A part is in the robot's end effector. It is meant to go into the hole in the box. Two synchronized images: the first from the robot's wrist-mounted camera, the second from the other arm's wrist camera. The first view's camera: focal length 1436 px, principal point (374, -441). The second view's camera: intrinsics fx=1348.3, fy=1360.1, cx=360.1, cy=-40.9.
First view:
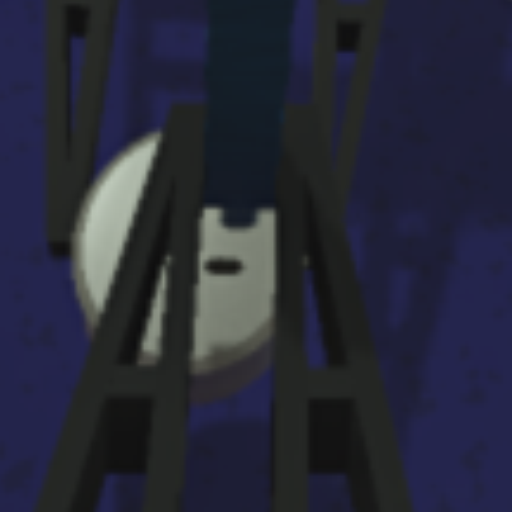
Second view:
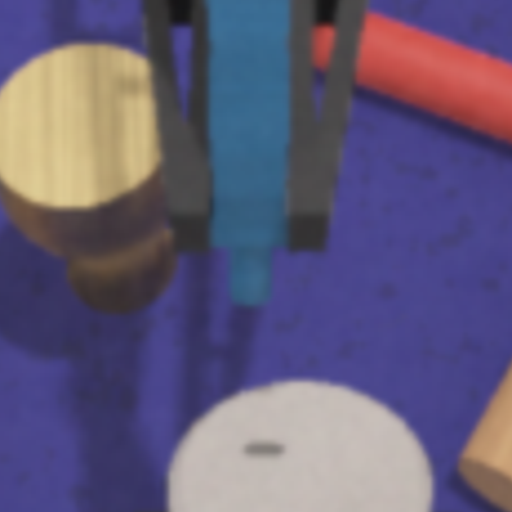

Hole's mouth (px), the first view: (223, 266)
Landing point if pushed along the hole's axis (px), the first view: (235, 277)
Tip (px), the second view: (250, 299)

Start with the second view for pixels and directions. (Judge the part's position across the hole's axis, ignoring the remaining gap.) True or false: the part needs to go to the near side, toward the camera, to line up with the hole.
True

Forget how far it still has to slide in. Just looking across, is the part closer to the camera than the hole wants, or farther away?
farther away
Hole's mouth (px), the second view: (263, 449)
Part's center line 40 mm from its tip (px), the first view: (249, 42)

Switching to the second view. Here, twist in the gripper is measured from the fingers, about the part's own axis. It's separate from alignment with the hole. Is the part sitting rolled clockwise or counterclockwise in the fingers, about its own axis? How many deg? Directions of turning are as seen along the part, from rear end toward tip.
Unclear from this view: probably between 15° clockwise and 15° counterclockwise. A closer look or another angle would help.
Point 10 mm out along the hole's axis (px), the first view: (224, 238)
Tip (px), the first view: (238, 223)
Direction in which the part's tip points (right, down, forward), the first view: [-0.09, 0.70, 0.71]
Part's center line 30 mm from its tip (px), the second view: (249, 39)

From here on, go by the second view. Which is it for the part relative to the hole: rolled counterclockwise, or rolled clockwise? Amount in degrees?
Unclear from this view: somewhere between 5° clockwise and 25° counterclockwise. A closer look or another angle would help.

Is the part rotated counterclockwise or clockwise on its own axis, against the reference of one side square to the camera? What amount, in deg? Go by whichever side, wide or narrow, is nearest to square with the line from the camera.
Can't tell exactly from this view: somewhere between 18° clockwise and 17° counterclockwise. A closer look or another angle would help.

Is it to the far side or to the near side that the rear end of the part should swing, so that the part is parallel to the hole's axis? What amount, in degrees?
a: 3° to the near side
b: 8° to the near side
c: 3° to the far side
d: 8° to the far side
c

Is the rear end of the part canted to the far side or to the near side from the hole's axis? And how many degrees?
Near side, 3°
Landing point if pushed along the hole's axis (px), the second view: (250, 440)
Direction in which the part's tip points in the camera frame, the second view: [-0.04, 0.87, 0.50]

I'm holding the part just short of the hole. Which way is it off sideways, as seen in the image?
Left.

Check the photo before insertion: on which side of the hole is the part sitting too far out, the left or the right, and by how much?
The left, 1.3 mm
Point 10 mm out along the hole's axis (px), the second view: (263, 376)

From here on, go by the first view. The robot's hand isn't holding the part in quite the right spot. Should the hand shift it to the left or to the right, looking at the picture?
It should shift it to the left.
